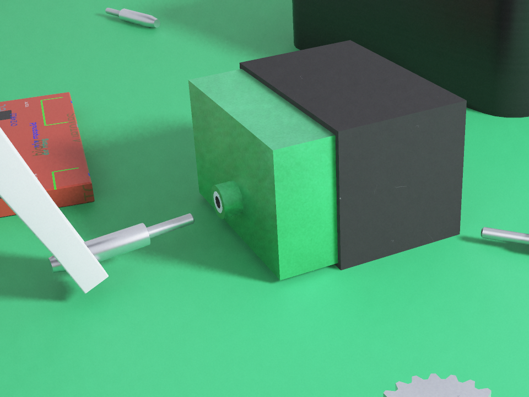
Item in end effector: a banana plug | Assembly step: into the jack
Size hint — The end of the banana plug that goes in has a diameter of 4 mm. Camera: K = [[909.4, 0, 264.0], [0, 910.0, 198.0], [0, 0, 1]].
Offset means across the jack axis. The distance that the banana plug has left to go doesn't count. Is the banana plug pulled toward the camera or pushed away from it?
pushed
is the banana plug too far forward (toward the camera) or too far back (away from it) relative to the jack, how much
too far back, 2 mm
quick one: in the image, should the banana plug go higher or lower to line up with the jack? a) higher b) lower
a
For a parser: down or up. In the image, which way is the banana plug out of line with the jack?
down
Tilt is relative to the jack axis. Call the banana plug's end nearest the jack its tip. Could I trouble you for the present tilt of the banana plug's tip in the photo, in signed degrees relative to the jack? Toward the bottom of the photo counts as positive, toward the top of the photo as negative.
-4°
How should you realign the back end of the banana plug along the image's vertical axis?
Tilt it up
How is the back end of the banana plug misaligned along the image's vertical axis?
Tilted down
